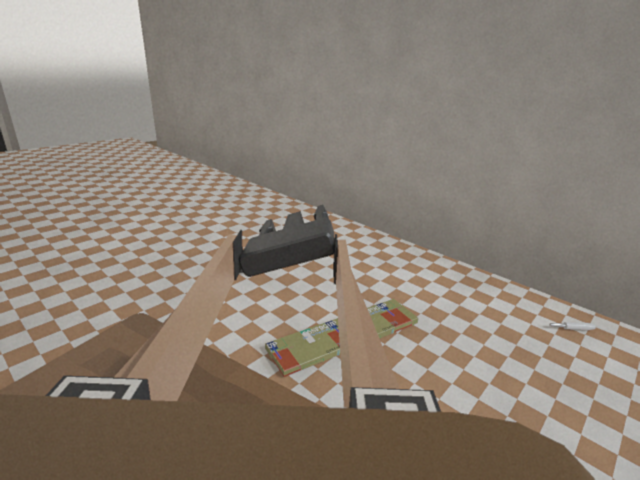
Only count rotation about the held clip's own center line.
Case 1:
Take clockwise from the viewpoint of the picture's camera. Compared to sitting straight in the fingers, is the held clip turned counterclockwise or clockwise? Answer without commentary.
Counterclockwise

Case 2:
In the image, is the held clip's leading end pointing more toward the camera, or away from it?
Away

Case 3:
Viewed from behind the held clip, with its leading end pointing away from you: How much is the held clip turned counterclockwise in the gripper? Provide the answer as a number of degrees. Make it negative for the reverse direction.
+19

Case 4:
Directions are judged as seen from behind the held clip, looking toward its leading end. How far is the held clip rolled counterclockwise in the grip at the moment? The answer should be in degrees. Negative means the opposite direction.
+19
